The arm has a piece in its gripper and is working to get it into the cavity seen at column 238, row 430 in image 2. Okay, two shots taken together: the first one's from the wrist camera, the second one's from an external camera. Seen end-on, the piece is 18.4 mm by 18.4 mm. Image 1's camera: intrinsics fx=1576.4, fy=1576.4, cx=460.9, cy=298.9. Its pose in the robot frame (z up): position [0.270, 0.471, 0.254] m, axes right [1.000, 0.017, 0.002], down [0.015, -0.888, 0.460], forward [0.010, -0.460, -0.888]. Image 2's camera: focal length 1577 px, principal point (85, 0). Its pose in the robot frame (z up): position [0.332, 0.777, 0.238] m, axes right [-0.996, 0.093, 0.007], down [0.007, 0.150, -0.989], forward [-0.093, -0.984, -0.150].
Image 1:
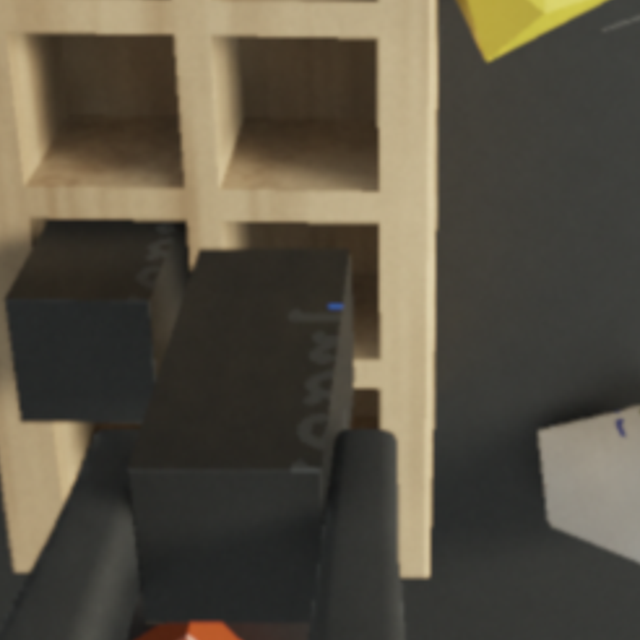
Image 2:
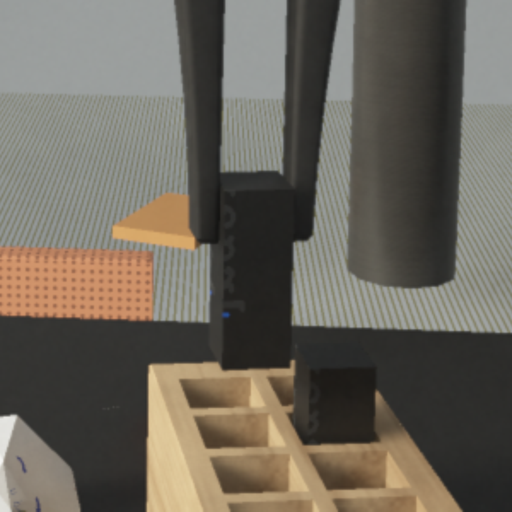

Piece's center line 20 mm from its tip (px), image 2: (250, 285)
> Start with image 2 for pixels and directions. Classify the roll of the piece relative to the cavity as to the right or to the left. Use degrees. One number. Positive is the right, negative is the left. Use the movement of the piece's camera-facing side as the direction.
1
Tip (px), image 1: (278, 314)
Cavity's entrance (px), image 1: (302, 292)
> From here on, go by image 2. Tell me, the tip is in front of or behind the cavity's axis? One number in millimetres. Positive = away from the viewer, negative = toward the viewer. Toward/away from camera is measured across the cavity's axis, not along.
-9.5
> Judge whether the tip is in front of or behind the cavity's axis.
In front
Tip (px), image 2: (249, 356)
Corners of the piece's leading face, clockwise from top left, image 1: (199, 248), (350, 247), (354, 378), (210, 378)
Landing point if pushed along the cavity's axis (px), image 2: (247, 445)
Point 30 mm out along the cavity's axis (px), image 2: (240, 326)
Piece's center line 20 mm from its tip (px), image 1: (261, 396)
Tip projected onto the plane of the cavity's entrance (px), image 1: (297, 229)
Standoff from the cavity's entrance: 25.2 mm
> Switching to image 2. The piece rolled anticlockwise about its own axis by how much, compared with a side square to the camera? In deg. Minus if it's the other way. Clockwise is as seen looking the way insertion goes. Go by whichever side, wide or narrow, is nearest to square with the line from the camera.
13
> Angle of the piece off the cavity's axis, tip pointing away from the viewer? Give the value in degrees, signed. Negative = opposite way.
0
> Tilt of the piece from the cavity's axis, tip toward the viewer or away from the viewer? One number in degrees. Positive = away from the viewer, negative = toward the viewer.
0
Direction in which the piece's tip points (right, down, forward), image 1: [-0.01, -0.46, 0.89]
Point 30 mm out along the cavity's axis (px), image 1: (281, 401)
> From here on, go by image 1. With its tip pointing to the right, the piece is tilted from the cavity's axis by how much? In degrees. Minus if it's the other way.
0
